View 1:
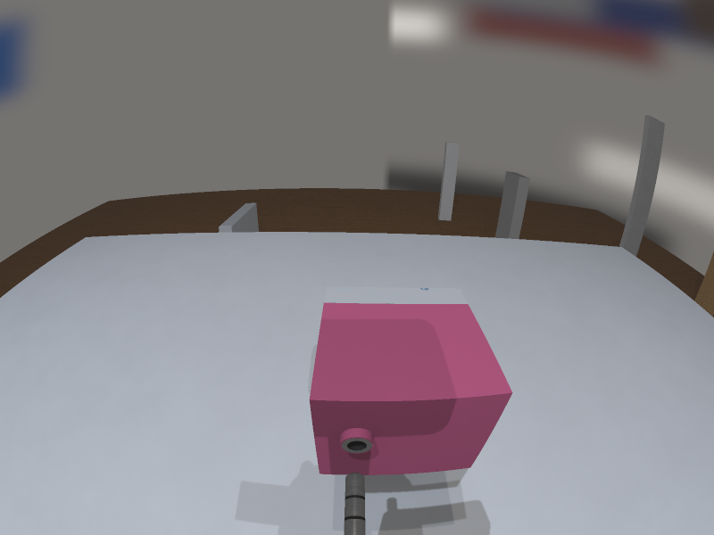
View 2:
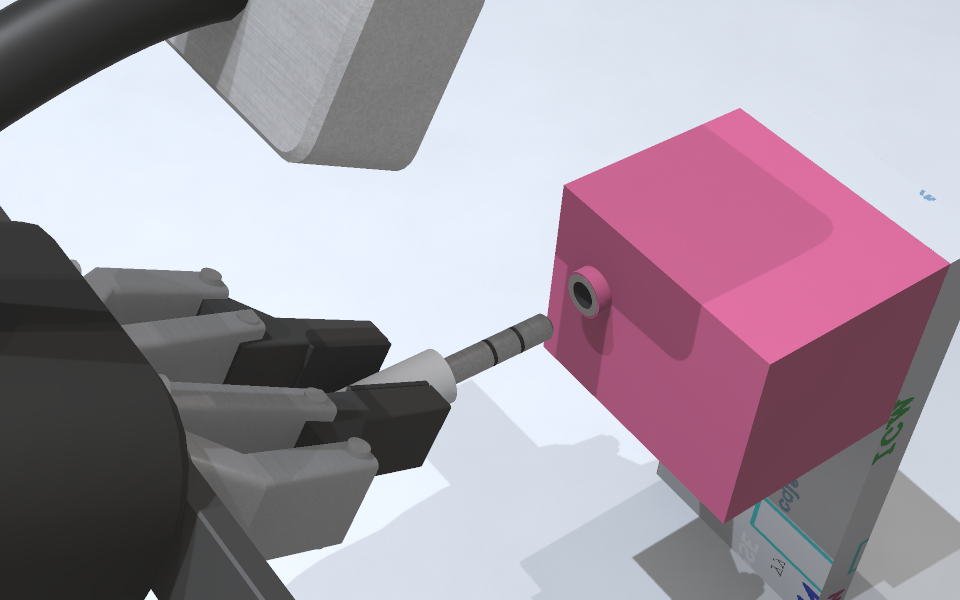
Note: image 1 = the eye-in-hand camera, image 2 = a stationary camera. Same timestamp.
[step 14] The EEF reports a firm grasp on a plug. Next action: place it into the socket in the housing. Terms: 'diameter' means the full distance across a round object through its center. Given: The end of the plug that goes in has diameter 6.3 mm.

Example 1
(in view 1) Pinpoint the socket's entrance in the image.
(356, 445)
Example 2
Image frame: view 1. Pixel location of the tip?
(355, 475)
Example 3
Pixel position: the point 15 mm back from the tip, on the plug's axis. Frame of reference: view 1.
(354, 514)
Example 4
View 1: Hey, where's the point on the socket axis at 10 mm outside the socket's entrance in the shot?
(357, 470)
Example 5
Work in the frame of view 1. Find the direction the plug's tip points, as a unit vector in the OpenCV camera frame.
[0.01, -0.44, 0.90]
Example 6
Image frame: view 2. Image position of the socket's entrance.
(582, 295)
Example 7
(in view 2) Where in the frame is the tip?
(547, 324)
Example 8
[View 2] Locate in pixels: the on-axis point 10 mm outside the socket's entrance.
(548, 311)
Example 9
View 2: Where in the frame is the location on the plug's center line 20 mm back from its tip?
(476, 358)
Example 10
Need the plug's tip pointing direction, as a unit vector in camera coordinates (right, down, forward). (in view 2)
[0.81, -0.36, 0.46]
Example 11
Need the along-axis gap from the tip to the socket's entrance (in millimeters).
9.3
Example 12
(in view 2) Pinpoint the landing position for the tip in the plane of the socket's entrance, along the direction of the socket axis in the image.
(579, 309)
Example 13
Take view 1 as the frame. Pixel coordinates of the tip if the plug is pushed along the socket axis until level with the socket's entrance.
(355, 452)
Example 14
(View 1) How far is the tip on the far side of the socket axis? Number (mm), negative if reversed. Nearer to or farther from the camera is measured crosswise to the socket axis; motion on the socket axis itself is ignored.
+5.0
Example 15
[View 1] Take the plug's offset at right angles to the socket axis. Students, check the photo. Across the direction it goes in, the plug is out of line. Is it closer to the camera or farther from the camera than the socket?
Farther
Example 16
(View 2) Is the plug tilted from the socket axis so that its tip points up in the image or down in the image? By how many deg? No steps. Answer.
0.7° down
